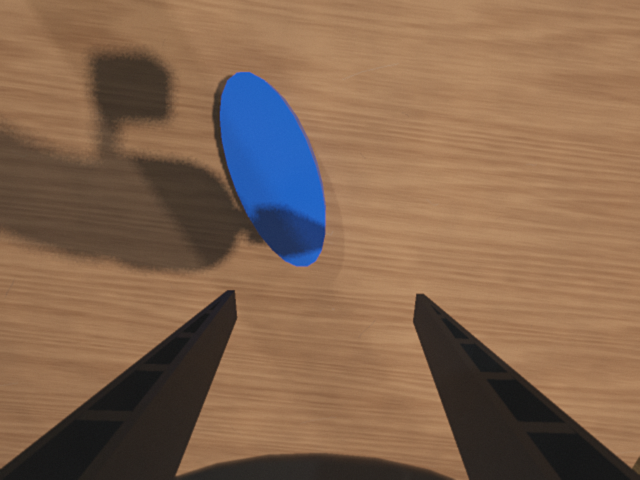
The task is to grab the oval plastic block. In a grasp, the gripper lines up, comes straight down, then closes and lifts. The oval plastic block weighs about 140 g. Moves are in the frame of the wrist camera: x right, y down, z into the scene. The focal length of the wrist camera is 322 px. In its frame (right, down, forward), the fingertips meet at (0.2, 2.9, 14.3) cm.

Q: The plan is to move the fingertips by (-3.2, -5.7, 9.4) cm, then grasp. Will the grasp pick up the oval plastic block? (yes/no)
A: yes

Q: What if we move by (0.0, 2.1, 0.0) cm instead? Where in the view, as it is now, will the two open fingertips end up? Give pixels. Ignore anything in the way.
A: (236, 350) and (414, 354)

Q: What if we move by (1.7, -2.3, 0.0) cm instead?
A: (274, 252) and (452, 255)

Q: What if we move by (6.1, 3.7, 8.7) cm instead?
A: (353, 331) and (464, 334)

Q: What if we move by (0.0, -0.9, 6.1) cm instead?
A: (261, 271) and (385, 273)
